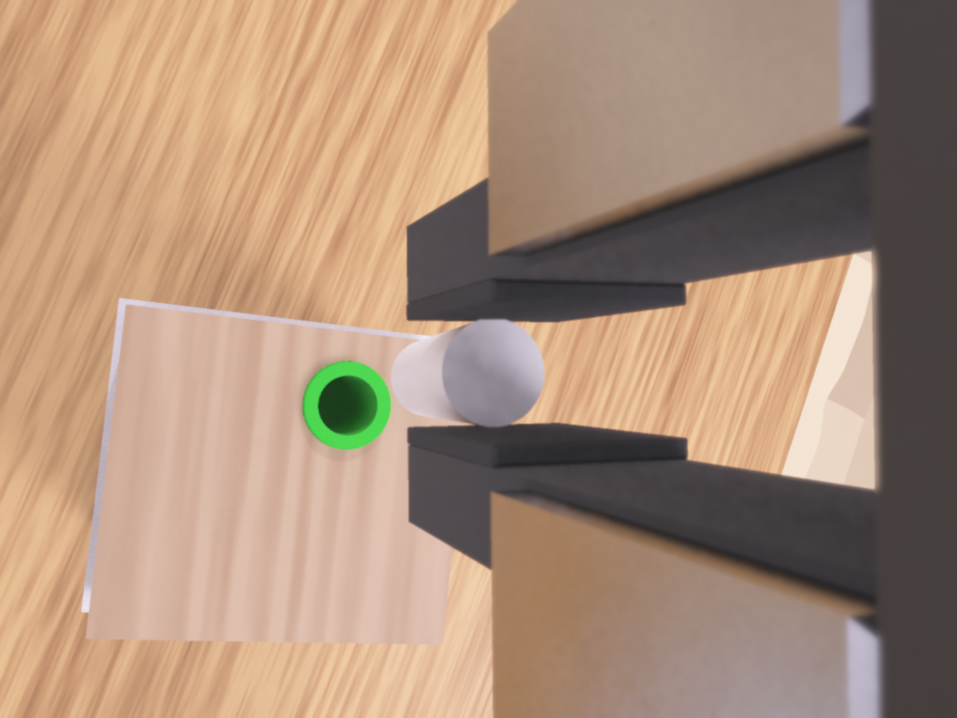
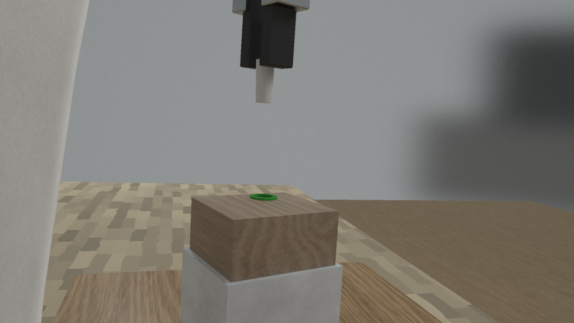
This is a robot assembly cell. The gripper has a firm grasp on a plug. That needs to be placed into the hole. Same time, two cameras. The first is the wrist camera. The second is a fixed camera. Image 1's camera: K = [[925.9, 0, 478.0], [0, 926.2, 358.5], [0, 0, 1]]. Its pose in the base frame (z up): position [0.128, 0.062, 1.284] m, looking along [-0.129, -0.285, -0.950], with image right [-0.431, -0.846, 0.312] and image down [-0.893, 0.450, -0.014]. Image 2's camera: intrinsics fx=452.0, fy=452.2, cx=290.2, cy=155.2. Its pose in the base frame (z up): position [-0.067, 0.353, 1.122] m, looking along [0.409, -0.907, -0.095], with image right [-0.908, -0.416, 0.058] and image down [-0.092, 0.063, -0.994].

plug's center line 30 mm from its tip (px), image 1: (484, 373)
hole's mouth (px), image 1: (348, 405)
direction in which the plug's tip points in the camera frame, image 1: [-0.32, 0.04, 0.95]
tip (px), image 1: (428, 378)
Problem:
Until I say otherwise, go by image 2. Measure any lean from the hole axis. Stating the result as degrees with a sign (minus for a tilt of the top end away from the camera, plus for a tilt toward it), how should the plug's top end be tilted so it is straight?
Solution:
+2°
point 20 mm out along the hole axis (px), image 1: (363, 408)
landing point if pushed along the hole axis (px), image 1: (349, 376)
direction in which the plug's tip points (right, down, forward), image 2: [-0.04, 1.00, 0.07]
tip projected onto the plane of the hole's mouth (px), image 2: (258, 194)
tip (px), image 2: (263, 102)
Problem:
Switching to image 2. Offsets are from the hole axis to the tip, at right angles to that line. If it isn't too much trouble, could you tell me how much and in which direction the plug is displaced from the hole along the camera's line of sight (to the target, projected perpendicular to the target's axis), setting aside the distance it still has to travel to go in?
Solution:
6 mm away from the camera
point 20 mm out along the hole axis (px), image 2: (264, 171)
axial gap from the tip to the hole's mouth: 7.6 cm
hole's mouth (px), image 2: (263, 195)
